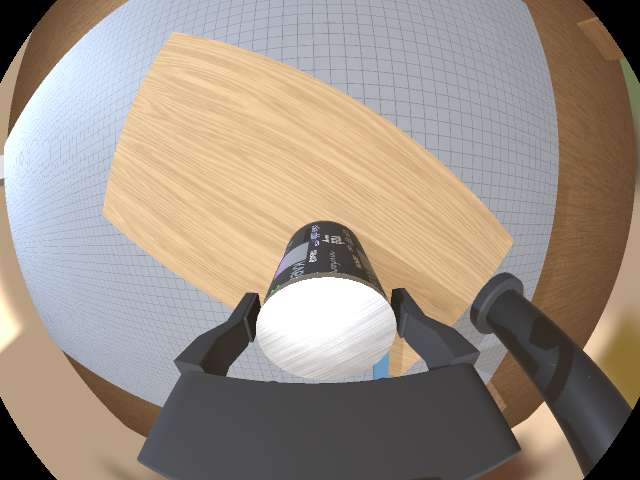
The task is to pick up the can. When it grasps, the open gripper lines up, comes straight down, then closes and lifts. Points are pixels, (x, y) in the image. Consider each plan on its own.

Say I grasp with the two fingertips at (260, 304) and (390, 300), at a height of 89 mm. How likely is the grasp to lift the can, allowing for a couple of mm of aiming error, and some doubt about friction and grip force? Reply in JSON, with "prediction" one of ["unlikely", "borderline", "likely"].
{"prediction": "borderline"}

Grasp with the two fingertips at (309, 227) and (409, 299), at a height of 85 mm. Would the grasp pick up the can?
No
